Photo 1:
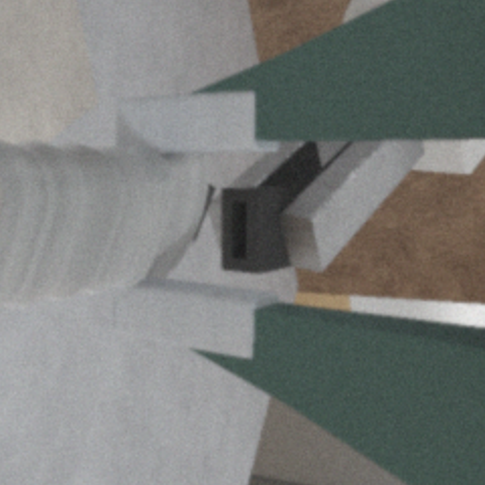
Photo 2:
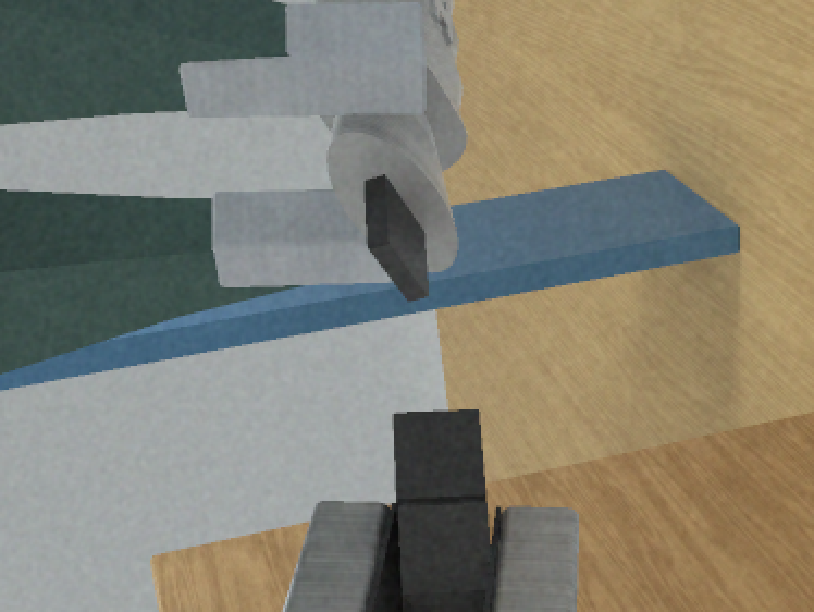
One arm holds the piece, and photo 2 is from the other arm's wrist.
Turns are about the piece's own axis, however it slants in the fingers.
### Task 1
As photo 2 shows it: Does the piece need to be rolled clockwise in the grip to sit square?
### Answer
yes
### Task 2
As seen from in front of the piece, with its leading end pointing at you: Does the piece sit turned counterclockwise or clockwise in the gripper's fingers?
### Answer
counterclockwise
